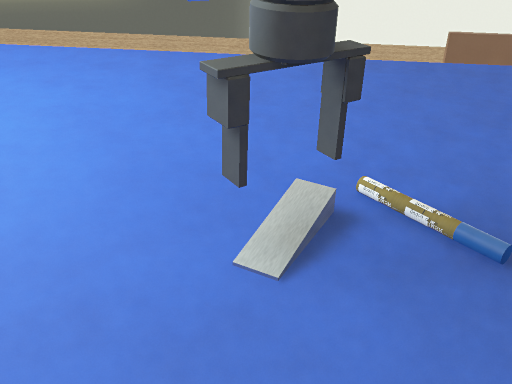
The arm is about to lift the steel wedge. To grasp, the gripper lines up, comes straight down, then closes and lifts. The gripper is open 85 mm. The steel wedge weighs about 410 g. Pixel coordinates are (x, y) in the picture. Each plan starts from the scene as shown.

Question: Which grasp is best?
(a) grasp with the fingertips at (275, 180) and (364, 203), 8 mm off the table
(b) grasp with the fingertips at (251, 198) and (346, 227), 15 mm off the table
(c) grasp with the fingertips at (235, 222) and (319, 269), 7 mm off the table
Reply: (b)

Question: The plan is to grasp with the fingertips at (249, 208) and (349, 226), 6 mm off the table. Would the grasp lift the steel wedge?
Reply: Yes

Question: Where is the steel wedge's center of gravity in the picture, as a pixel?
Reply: (295, 219)

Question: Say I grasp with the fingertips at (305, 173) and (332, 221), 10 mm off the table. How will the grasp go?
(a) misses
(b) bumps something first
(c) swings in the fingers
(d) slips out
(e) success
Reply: d

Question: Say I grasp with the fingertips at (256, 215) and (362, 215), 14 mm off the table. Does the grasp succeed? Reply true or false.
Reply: false

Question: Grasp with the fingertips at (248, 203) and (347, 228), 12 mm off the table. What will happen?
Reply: It's held firmly, and lifts cleanly.

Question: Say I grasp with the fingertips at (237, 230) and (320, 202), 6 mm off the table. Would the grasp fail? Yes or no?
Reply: Yes

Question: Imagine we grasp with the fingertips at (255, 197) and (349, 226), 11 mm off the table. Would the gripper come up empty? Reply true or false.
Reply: false

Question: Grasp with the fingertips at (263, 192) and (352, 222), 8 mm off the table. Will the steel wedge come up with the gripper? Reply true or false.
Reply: true

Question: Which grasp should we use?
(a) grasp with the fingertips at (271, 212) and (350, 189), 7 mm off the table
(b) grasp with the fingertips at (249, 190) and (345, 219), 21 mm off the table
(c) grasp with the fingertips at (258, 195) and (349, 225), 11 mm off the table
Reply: (c)
